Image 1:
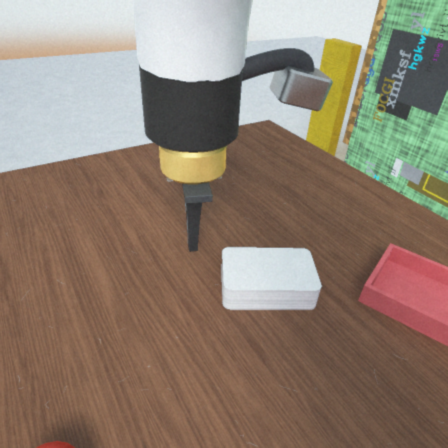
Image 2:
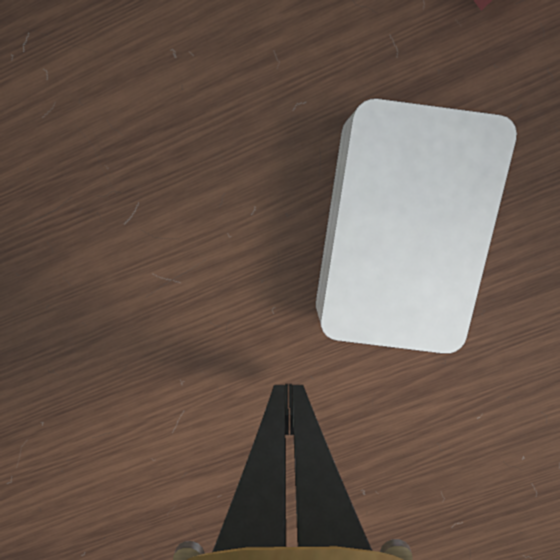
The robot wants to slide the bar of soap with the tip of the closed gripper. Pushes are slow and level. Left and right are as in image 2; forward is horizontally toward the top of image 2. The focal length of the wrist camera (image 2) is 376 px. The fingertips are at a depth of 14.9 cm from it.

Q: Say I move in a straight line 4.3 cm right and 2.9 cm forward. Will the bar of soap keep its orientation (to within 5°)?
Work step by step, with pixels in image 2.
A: The push goes from (288, 392) to (402, 323).
In image 2, it goes mostly right.
The center of mass is at (402, 232).
The push's line passes below the center of mass.
Pushing right, below the center of mass, turns it counterclockwise.
Answer: No.

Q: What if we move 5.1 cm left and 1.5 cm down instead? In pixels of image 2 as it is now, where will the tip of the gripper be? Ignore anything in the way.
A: (172, 374)

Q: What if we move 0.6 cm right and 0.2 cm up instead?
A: (303, 394)

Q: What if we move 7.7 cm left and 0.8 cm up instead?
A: (85, 402)

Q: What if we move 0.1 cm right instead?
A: (291, 392)

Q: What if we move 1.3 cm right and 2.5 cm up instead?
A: (327, 431)

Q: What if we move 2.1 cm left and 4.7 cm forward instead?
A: (233, 275)
